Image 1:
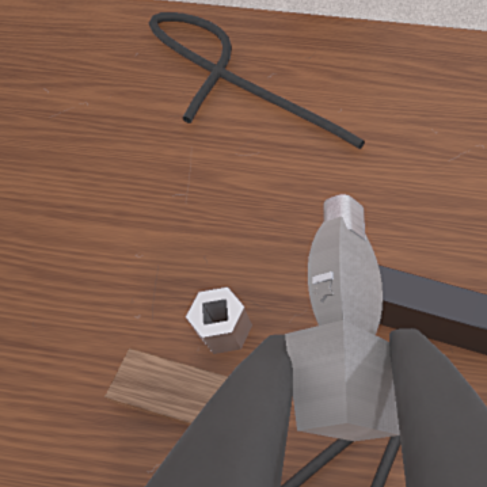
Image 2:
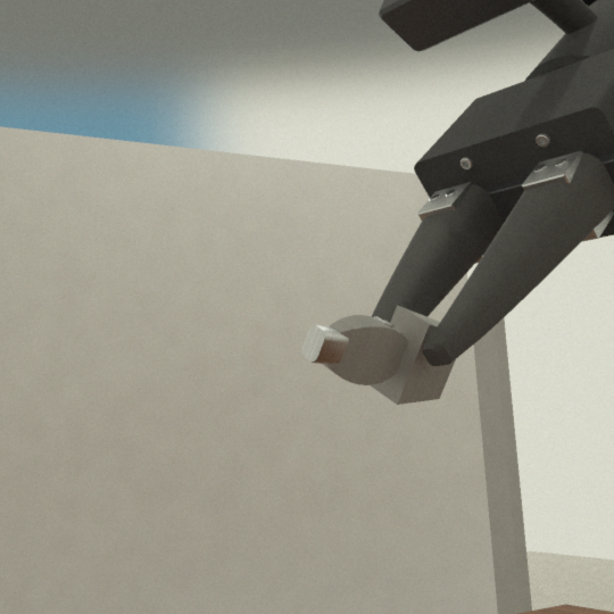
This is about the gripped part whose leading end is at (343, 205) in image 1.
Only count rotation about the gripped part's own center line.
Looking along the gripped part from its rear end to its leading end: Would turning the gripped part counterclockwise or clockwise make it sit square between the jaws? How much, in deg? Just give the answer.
Clockwise, 30.7°
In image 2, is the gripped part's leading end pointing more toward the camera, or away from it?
Toward
